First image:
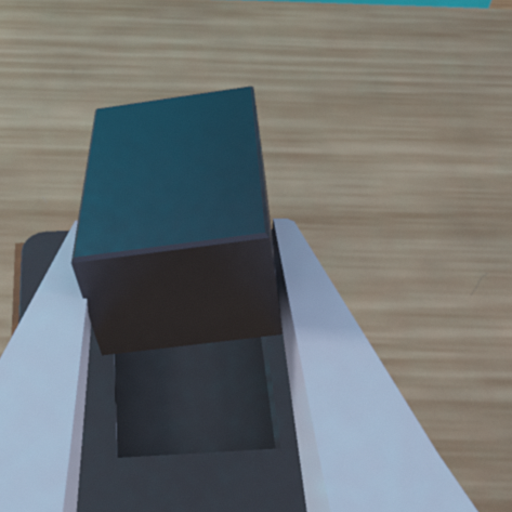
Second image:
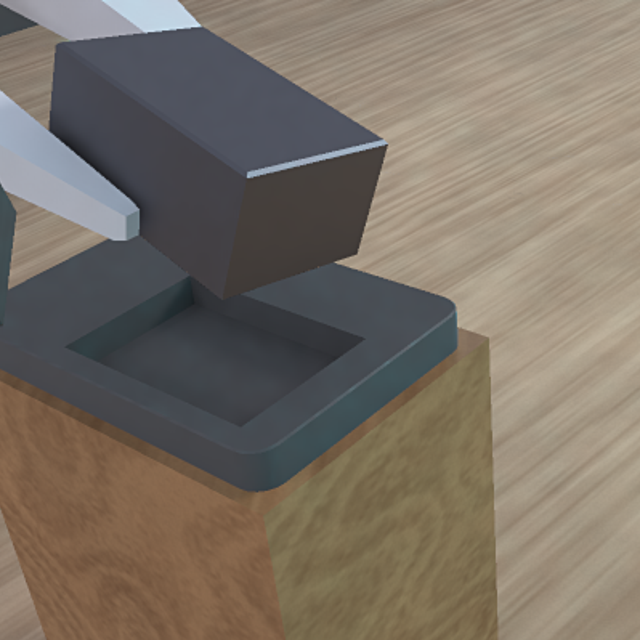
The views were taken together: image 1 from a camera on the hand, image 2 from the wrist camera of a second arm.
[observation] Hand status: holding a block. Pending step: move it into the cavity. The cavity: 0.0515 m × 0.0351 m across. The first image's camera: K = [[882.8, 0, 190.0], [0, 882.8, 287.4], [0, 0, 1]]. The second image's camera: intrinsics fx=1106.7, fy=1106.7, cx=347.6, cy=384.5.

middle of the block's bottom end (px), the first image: [191, 260]
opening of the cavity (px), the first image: [190, 347]
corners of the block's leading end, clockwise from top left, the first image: [121, 200], [263, 180], [279, 334], [106, 355]
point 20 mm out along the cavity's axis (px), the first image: [193, 301]
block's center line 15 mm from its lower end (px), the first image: [179, 200]
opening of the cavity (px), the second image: [212, 342]
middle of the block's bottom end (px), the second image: [201, 210]
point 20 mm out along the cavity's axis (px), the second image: [195, 253]
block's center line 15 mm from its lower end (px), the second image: [214, 136]
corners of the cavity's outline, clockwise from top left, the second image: [64, 346], [189, 275], [366, 338], [240, 427]
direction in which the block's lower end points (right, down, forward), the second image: [-0.23, 0.78, 0.58]
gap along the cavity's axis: 29.7 mm
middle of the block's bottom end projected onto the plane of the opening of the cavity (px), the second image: [226, 347]
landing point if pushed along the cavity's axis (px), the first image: [188, 332]

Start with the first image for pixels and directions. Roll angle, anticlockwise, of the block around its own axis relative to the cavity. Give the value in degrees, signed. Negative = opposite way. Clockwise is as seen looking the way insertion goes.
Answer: -3

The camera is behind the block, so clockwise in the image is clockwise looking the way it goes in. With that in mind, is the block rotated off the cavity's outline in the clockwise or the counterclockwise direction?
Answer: It's rotated off in the clockwise direction.

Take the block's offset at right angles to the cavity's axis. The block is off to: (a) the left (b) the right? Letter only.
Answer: a

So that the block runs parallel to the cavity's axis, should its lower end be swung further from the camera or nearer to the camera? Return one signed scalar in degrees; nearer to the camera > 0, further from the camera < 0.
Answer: -15

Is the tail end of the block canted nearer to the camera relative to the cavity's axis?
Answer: no

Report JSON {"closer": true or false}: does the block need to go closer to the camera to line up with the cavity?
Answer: {"closer": true}

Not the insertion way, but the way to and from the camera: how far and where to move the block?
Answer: 3.8 mm closer to the camera

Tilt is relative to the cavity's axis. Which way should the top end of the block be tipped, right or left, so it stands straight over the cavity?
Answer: It should be tipped right.

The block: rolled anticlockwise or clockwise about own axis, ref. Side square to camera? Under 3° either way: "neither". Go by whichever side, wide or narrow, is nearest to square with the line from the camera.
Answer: clockwise
